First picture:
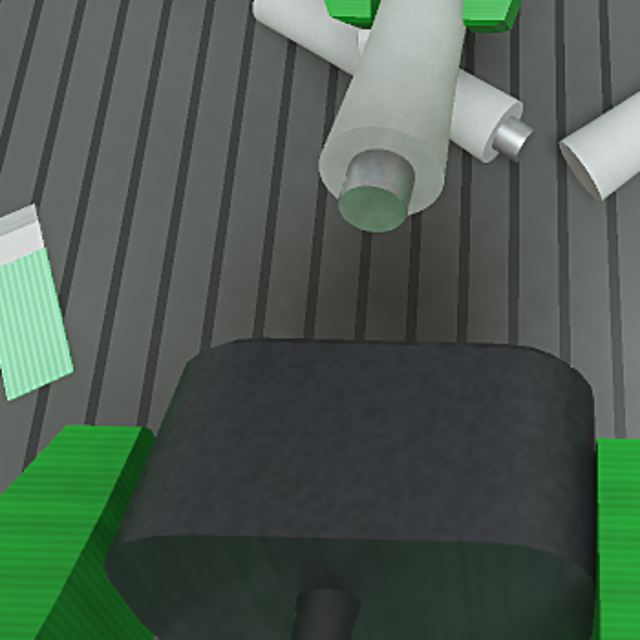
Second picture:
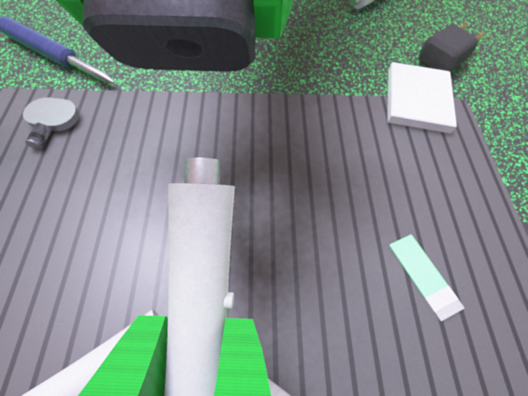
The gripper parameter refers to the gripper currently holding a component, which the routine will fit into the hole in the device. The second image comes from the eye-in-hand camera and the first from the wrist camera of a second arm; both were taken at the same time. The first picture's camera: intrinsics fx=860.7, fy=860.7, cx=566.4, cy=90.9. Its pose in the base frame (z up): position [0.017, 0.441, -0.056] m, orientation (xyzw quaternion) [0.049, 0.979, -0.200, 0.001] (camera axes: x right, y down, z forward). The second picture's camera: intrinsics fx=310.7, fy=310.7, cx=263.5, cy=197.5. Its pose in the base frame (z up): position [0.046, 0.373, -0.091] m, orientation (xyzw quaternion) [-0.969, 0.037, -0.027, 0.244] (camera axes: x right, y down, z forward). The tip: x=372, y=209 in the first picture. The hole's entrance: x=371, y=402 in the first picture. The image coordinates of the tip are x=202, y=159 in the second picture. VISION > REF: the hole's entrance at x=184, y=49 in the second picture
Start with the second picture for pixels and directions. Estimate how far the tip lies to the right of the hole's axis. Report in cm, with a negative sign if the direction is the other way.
0.47
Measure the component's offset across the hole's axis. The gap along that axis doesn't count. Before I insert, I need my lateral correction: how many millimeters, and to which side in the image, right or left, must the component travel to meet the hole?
4.7 mm, left
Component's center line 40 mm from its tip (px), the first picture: x=425, y=9
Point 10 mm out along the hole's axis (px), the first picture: x=391, y=308
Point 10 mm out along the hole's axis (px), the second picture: x=182, y=95
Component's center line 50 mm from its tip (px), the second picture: x=195, y=386
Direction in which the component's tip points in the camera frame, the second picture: [0.03, -1.00, 0.00]
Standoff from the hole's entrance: 2.38 cm
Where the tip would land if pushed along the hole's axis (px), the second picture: x=206, y=52
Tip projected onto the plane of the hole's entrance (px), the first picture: x=320, y=407
